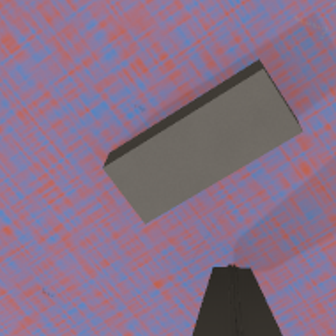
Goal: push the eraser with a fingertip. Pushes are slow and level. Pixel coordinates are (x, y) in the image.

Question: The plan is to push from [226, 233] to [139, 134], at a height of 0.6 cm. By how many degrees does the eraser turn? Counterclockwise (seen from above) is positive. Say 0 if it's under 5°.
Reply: -51
